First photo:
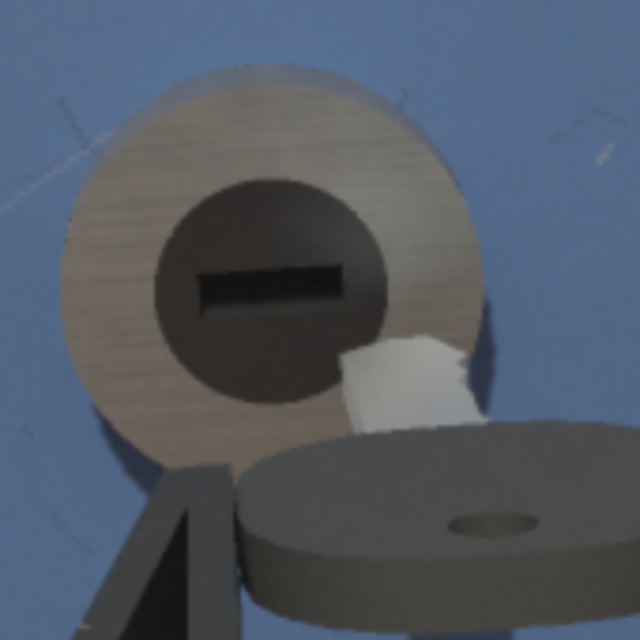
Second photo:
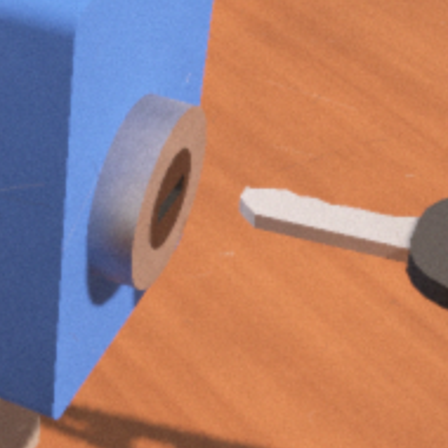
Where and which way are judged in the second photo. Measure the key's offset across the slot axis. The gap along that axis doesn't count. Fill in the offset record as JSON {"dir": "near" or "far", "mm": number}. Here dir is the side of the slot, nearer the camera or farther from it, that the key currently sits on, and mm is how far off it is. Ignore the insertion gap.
{"dir": "far", "mm": 7.6}
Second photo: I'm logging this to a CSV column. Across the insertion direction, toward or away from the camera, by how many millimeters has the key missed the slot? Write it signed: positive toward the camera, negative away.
-7.6
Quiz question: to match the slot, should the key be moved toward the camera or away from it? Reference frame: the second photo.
Toward it
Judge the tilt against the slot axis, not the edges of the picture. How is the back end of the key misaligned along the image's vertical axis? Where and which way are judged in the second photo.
Tilted up
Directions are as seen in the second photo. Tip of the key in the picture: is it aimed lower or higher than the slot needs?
lower
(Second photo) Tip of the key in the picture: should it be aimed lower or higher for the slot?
higher
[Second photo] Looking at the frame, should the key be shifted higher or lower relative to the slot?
Lower
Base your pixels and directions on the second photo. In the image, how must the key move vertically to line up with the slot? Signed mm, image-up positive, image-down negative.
-2.7 mm
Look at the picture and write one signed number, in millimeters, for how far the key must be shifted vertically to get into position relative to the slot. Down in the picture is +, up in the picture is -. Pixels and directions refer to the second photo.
+2.7 mm
